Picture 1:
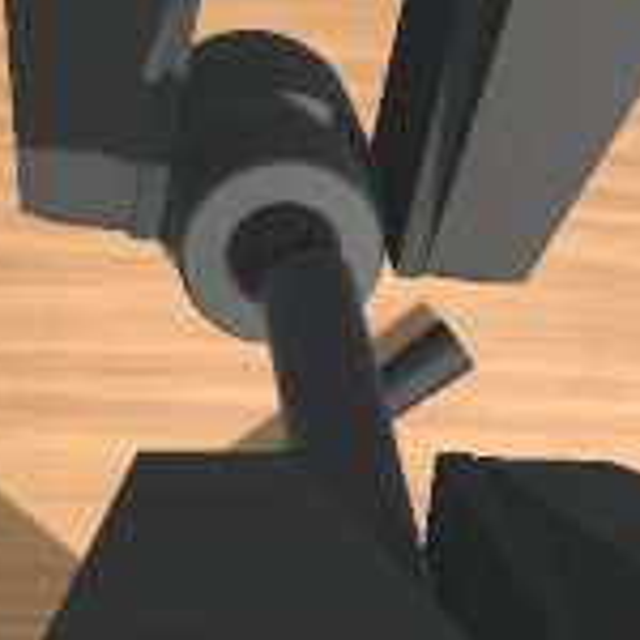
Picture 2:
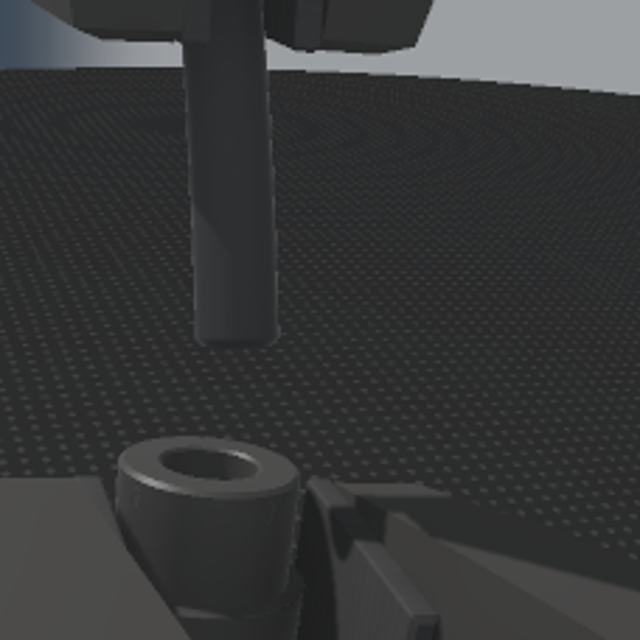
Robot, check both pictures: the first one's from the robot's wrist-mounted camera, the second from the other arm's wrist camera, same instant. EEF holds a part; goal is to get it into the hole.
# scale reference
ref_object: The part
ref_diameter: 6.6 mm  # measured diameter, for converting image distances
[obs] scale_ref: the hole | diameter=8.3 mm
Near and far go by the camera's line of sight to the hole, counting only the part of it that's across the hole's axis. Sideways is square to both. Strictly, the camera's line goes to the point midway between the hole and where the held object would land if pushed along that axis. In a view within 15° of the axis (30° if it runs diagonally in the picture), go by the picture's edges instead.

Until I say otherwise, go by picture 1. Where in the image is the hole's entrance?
[282, 255]
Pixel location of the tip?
[306, 281]
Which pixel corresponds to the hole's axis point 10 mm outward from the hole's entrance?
[301, 320]
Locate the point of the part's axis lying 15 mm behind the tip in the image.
[340, 435]
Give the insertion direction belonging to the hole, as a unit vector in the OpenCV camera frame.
[0.03, -0.58, 0.81]
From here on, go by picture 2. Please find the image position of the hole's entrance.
[210, 462]
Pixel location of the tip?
[237, 346]
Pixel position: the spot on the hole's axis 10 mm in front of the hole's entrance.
[220, 345]
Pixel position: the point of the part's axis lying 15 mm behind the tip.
[230, 155]
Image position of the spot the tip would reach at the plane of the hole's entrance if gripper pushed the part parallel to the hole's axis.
[225, 475]
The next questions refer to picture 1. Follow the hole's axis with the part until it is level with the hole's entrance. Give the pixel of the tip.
[285, 214]
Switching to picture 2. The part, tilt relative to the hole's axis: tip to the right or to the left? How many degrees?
6° right
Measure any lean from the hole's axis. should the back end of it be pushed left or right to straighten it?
right
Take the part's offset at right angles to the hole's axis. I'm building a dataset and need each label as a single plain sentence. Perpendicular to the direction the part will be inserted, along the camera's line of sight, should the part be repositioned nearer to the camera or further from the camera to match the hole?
It should be repositioned further from the camera.
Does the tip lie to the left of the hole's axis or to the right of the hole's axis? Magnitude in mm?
1 mm right
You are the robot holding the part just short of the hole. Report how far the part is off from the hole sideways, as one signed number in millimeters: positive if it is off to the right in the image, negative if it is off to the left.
+1 mm
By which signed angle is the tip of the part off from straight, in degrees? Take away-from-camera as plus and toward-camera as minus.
-10°
